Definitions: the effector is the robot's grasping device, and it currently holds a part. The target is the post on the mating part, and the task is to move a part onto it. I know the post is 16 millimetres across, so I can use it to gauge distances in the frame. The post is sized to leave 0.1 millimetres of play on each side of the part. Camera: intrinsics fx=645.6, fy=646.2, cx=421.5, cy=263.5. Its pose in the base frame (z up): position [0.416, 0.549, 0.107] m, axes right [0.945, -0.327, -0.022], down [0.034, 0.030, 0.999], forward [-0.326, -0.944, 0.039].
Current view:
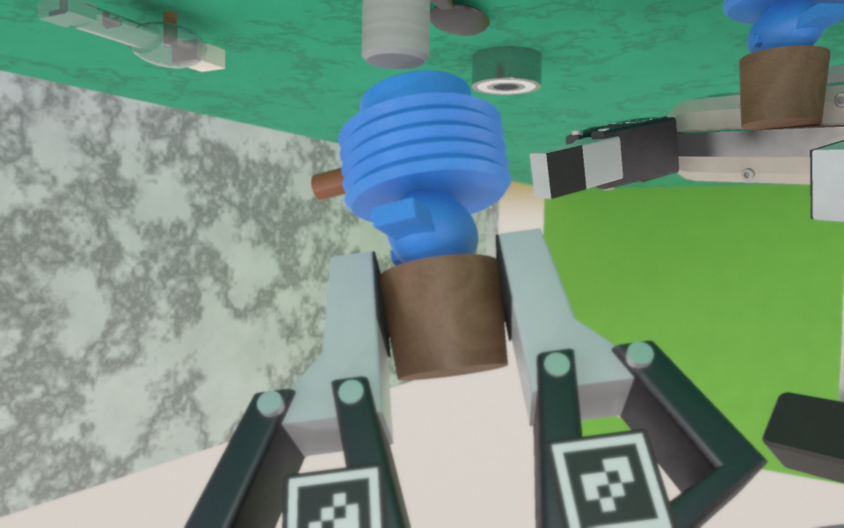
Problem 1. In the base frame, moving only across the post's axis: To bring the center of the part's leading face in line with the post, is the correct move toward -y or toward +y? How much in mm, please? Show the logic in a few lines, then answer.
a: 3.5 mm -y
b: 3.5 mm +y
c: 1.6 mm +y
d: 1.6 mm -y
Move to the right ≈ -5.1 mm, along [0.93, -0.36, 0.00]
Move further from the camera ≈ -1.8 mm, along [-0.36, -0.93, 0.00]
y: -5.1 × -0.36 + -1.8 × -0.93 = 3.5 mm
Answer: b
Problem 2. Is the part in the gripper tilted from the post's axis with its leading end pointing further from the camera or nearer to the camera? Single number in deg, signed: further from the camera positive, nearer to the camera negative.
+17
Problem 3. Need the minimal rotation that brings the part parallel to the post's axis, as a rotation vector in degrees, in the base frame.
[13, -13, 0]
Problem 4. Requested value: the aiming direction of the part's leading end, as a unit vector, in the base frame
[-0.23, -0.22, -0.95]
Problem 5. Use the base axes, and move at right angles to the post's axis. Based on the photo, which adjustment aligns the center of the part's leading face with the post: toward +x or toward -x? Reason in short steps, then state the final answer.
Move to the right ≈ -5.1 mm, along [0.93, -0.36, 0.00]
Move further from the camera ≈ -1.8 mm, along [-0.36, -0.93, 0.00]
x: -5.1 × 0.93 + -1.8 × -0.36 = -4.1 mm
Answer: -x
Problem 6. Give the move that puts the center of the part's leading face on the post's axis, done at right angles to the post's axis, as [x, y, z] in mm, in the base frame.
[-4.1, 3.5, 0.0]
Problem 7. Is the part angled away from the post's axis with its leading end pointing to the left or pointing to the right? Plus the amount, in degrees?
Left, 8°
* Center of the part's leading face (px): (415, 100)
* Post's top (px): (395, 61)
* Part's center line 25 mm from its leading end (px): (428, 197)
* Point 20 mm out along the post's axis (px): (393, 146)
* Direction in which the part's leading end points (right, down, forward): [-0.13, -0.96, 0.24]
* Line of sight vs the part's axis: 62°
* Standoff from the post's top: 8.6 mm
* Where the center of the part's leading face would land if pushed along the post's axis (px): (416, 64)
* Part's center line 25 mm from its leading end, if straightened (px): (413, 204)
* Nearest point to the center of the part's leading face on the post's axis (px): (394, 98)
